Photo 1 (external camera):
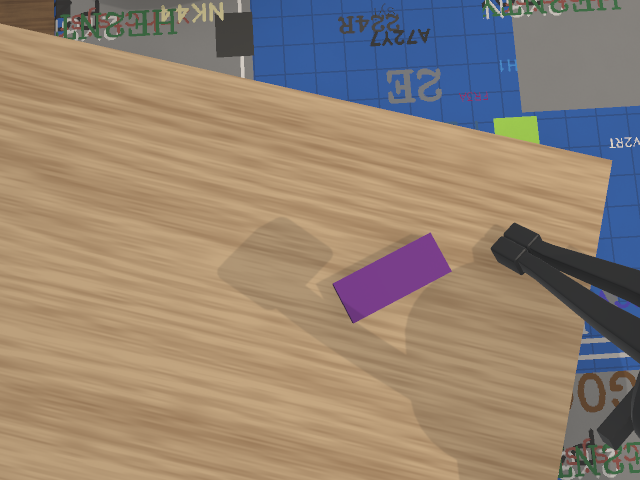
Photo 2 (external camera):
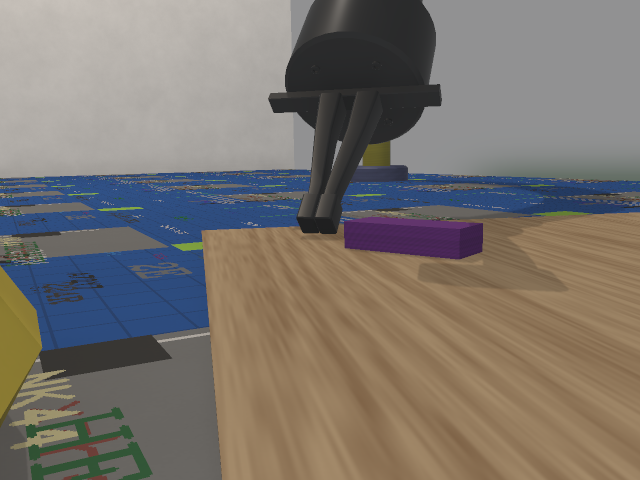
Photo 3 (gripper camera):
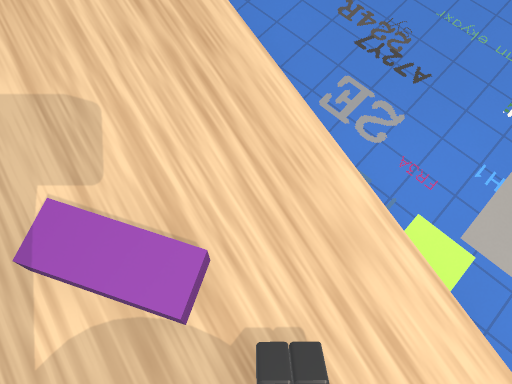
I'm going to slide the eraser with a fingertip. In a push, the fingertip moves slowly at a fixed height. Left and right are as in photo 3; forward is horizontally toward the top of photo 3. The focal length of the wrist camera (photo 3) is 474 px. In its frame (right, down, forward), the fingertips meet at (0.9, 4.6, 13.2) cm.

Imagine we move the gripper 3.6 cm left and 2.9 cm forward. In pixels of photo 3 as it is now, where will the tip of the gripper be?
(166, 258)

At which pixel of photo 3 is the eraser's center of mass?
(115, 260)

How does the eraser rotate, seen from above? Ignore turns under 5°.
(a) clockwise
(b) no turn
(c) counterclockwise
c

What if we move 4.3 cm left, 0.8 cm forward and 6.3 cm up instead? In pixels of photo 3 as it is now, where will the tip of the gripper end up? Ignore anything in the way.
(49, 279)

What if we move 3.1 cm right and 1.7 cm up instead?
(418, 354)

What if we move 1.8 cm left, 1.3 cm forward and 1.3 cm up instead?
(222, 303)
